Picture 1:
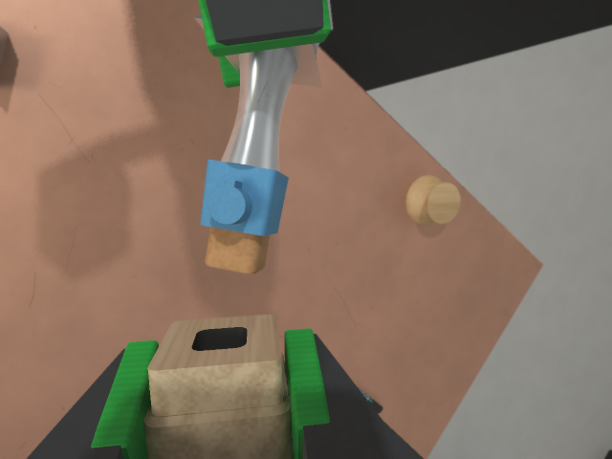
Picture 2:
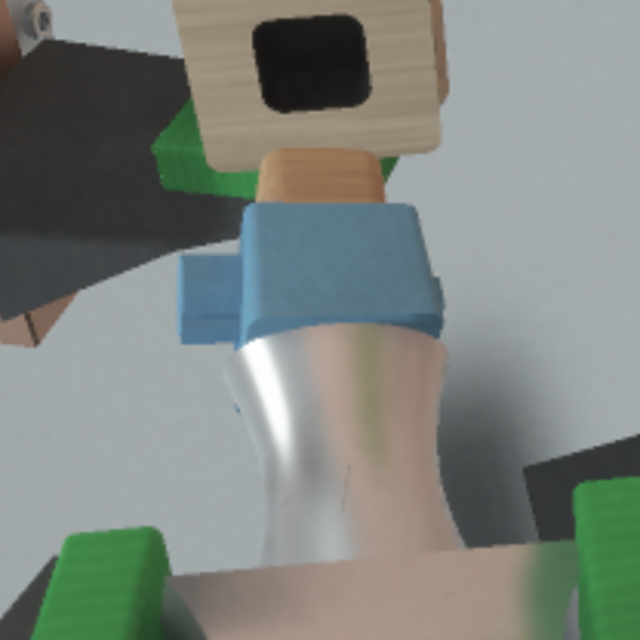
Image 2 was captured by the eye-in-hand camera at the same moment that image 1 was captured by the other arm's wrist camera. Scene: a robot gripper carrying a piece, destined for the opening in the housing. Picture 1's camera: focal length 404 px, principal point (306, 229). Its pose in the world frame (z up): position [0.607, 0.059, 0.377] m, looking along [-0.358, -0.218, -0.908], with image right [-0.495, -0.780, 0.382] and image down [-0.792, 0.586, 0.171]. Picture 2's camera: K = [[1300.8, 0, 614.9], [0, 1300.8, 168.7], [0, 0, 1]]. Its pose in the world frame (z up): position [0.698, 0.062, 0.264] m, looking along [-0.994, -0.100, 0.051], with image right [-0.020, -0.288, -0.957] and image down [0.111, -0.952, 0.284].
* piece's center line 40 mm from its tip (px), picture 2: (367, 587)
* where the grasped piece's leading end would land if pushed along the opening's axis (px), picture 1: (239, 336)
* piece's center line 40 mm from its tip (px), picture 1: (266, 72)
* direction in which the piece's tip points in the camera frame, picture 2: [-0.24, -0.73, 0.64]
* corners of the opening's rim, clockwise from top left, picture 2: (247, 21), (362, 12), (373, 105), (265, 115)
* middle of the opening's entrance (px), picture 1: (220, 338)
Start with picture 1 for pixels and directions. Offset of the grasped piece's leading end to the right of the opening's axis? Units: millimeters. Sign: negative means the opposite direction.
3.9
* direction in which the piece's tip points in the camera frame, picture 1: [-0.17, 0.98, 0.05]
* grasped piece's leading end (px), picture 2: (316, 186)
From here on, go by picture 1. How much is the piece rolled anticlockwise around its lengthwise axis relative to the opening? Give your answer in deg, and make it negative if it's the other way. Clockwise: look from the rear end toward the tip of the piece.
-14
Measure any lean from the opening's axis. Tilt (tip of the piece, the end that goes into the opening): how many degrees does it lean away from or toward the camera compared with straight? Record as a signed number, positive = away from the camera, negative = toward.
-3°
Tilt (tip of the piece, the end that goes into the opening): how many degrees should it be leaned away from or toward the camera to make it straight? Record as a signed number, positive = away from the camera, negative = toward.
3°
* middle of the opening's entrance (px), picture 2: (312, 64)
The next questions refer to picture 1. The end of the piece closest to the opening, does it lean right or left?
It leans left.
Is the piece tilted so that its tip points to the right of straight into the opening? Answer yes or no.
no
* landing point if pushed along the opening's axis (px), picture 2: (317, 97)
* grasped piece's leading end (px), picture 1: (235, 266)
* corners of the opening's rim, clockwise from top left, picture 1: (197, 329), (247, 326), (246, 347), (189, 351)
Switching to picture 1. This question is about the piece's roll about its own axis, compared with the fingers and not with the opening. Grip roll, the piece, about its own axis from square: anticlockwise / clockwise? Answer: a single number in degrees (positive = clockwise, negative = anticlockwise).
15
